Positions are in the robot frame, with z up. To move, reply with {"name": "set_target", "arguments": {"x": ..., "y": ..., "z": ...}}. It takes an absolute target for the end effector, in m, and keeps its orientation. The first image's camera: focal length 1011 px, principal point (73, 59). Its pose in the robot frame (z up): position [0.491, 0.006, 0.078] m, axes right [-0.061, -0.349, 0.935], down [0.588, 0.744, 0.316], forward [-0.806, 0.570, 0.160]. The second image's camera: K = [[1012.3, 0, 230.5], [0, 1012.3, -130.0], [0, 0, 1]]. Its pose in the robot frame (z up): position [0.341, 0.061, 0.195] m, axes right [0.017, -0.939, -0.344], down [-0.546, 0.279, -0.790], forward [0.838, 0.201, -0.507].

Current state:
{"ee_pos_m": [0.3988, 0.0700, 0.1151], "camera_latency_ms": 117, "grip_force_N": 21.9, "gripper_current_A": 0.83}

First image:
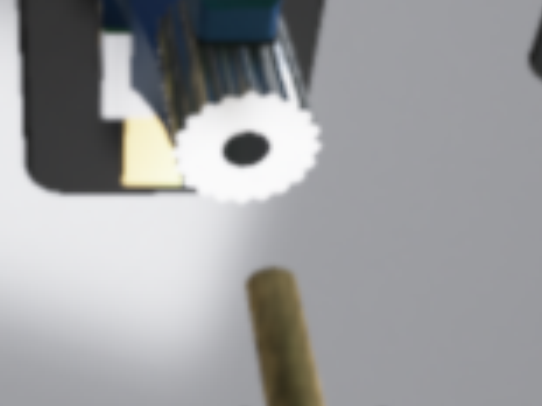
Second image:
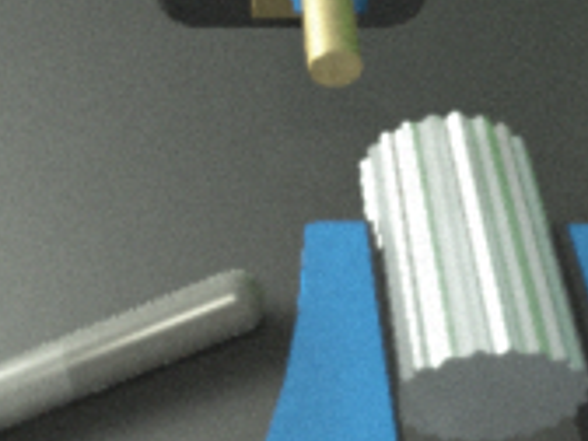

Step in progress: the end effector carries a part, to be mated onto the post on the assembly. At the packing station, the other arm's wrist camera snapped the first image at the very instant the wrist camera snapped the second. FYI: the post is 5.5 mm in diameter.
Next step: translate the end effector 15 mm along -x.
{"name": "set_target", "arguments": {"x": 0.3838, "y": 0.0700, "z": 0.1151}}

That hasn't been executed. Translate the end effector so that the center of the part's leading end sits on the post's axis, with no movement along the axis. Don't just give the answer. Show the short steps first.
Now at [0.3988, 0.0700, 0.1151]
Move by [-0.0003, 0.0083, 0.0054]
x: 0.3988 - 0.0003 = 0.3985
y: 0.0700 + 0.0083 = 0.0783
z: 0.1151 + 0.0054 = 0.1205
Final answer: {"name": "set_target", "arguments": {"x": 0.3985, "y": 0.0783, "z": 0.1205}}
